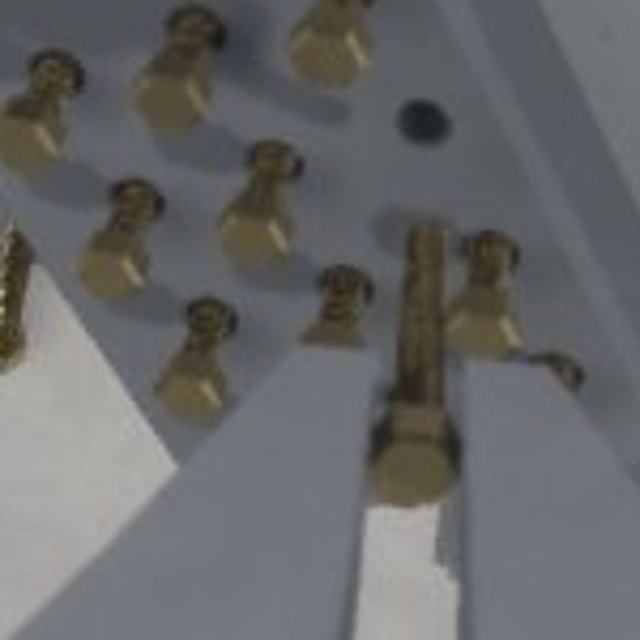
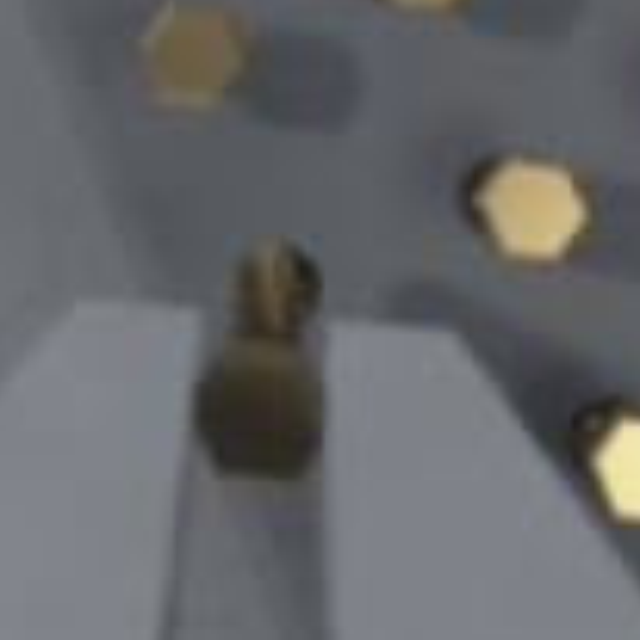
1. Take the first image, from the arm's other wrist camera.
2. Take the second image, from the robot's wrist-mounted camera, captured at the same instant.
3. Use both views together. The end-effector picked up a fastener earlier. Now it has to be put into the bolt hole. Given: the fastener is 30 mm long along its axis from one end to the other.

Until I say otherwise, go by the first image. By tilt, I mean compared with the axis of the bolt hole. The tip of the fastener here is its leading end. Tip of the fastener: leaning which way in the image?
Left

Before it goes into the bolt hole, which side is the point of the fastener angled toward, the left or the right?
It's angled toward the left.

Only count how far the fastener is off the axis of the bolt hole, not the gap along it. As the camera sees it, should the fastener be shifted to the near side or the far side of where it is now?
the near side

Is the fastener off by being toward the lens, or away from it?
Away from the lens, 1.6 mm.

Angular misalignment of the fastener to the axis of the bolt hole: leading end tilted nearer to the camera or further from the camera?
Further

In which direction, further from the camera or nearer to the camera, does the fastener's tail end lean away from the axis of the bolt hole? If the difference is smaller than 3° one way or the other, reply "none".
Nearer
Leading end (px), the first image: (427, 238)
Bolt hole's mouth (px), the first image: (420, 125)
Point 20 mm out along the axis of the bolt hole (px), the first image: (394, 271)
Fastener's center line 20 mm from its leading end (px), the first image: (419, 382)
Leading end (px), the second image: (268, 278)
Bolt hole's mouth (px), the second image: (285, 289)
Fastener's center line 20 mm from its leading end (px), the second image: (263, 367)
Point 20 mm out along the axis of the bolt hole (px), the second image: (310, 321)
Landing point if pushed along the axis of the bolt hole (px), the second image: (254, 260)
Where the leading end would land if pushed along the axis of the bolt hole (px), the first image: (442, 142)

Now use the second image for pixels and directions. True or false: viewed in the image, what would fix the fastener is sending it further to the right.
True
